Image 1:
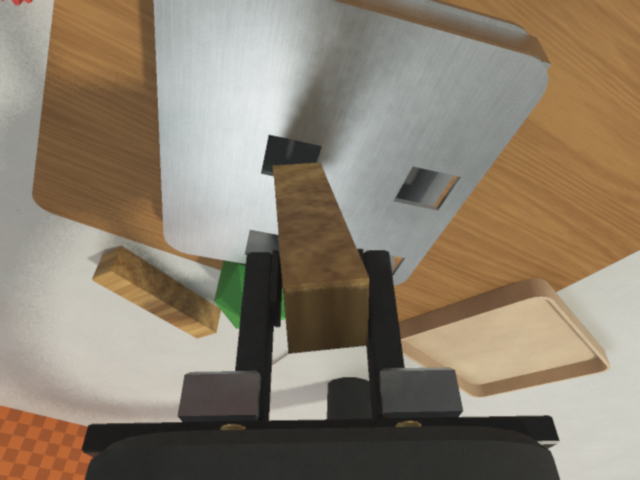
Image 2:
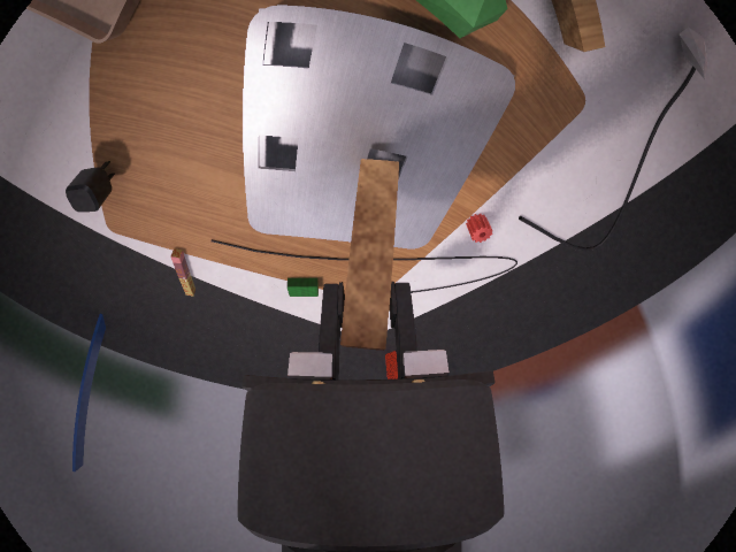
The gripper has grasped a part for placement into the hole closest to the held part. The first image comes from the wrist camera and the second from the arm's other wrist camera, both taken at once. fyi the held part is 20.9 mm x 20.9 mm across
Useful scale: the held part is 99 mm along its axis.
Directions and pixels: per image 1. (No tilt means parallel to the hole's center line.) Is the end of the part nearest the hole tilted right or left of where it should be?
left

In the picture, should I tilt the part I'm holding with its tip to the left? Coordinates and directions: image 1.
No

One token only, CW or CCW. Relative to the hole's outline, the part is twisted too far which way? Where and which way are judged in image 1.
CCW

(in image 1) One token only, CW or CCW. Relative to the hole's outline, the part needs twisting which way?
CW

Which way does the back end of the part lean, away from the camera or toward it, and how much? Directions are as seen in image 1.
Toward the camera, 26 degrees.

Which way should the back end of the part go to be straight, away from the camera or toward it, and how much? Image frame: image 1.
Away from the camera, 26 degrees.

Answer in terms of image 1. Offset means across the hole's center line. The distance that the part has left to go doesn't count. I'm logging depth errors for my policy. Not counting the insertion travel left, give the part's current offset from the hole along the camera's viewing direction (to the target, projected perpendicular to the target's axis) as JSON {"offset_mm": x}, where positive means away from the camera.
{"offset_mm": 5.4}

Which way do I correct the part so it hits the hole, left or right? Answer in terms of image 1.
left

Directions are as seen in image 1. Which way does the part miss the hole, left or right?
right

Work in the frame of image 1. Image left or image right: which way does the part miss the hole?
Image right
